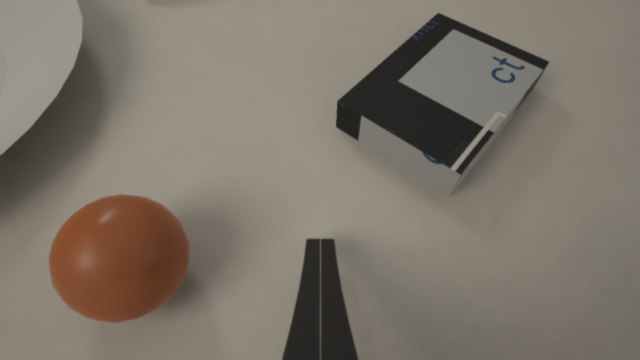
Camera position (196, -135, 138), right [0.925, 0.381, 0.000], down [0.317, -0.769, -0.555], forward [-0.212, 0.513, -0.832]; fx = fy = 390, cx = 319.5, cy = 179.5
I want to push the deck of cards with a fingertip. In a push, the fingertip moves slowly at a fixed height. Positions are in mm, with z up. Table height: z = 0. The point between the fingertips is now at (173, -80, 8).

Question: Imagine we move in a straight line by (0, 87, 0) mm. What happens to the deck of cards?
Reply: It slides, and turns clockwise by about 25° (seen from above).

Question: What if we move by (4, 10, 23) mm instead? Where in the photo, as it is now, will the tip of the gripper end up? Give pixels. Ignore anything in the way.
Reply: (341, 190)

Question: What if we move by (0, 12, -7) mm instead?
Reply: (331, 223)
